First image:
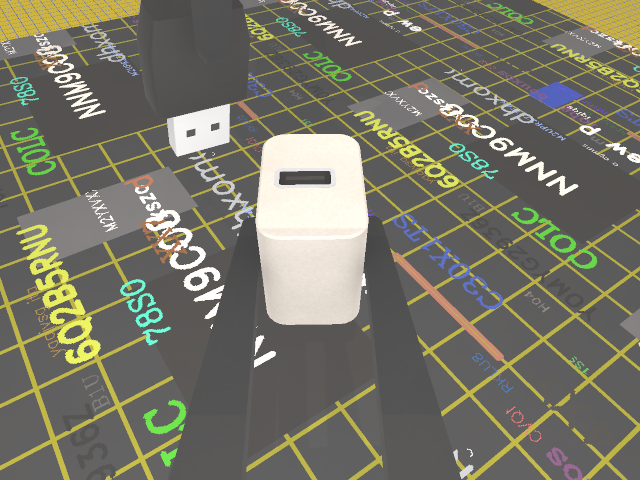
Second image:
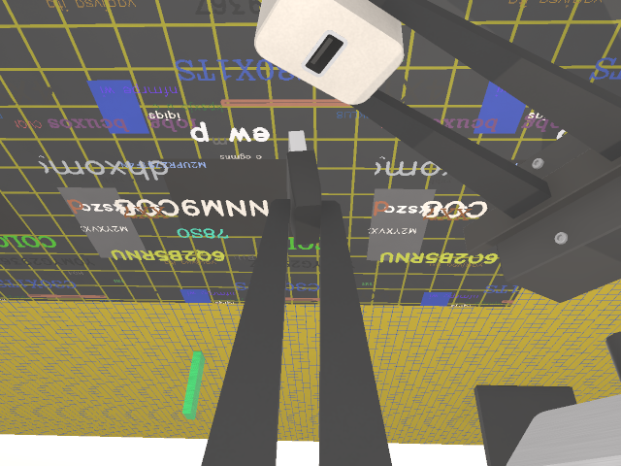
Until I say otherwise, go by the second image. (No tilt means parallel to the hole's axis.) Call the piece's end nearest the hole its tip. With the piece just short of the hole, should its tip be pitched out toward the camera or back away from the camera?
Out toward the camera
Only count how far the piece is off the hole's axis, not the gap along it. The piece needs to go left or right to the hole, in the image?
Right
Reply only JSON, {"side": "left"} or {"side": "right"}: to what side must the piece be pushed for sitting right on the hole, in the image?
{"side": "right"}
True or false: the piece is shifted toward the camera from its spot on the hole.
False
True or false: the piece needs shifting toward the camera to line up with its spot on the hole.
True
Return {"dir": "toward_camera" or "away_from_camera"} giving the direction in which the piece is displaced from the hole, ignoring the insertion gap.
{"dir": "away_from_camera"}
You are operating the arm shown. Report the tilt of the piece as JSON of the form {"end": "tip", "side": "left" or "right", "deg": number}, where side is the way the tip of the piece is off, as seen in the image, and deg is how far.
{"end": "tip", "side": "left", "deg": 10}
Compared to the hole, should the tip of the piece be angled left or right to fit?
Right.
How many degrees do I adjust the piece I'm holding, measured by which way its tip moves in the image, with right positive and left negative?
10°
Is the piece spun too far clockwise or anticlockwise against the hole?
anticlockwise
